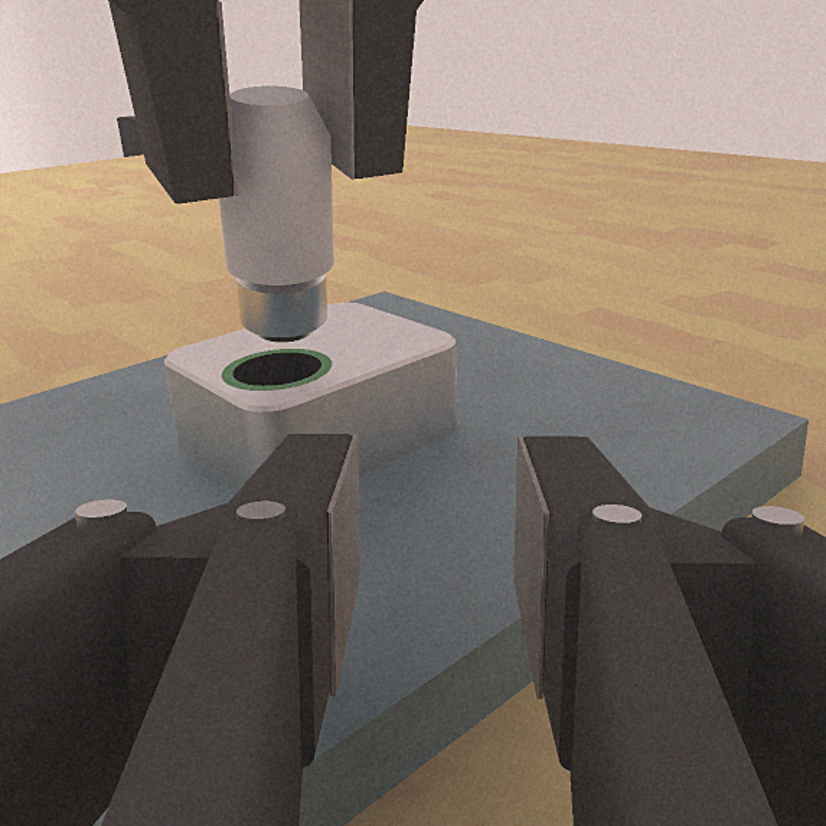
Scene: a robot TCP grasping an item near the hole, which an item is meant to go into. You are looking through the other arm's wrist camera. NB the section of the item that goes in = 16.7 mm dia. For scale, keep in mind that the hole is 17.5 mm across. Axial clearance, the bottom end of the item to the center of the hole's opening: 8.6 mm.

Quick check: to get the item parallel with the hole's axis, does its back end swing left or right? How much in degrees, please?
3° left

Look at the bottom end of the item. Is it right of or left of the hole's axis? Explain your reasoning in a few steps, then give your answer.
Bottom at [284, 327], hole at [277, 368]
Gap along the axis ≈ 8.6 mm
Pushed straight in, it lands at [289, 367]
Its miss has a component of 12.3 px right
Scale that way ≈ 5.11 px/mm
Offset = 12.3 / 5.11 = 2.4 mm
Final answer: right

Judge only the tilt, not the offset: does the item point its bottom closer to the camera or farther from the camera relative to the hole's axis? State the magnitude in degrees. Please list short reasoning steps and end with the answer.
If it were straight, the item would be seen about 71° from end-on
It's seen about 61° from end-on
Its back end leans 71 - 61 = 10° closer to the camera, so its bottom points farther from the camera
Final answer: 10° farther

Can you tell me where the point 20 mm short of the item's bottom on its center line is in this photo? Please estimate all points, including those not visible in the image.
[278, 231]

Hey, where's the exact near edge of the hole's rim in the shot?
[279, 385]

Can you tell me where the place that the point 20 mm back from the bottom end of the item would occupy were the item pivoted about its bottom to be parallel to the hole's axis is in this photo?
[272, 225]
